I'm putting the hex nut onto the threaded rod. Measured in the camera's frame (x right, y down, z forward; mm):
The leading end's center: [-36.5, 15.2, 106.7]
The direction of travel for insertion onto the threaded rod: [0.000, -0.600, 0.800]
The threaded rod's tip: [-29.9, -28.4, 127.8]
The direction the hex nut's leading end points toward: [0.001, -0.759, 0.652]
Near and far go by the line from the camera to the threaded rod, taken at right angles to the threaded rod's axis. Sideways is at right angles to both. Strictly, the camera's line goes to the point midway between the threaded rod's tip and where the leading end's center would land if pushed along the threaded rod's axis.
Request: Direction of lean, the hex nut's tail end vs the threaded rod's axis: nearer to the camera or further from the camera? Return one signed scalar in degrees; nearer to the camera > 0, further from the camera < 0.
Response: -11
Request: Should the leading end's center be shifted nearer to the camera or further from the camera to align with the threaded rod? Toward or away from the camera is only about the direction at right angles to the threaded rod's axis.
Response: Nearer
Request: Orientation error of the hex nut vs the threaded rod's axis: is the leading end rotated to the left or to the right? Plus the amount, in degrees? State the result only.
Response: 6° left
